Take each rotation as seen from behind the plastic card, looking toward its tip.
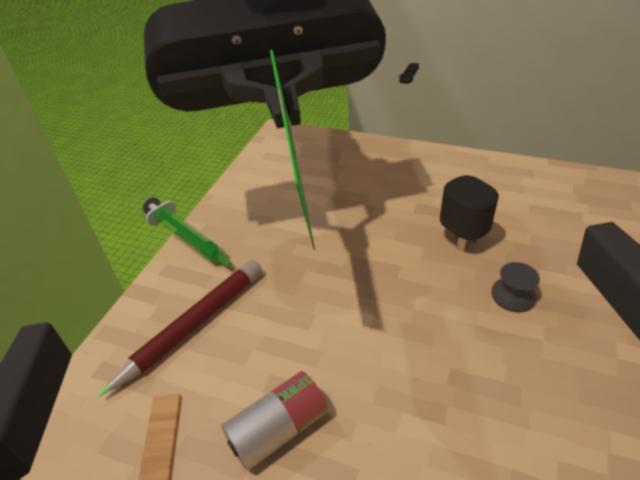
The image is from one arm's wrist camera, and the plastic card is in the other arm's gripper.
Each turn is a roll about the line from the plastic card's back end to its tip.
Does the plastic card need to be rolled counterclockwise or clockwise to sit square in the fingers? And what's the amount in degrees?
6° counterclockwise
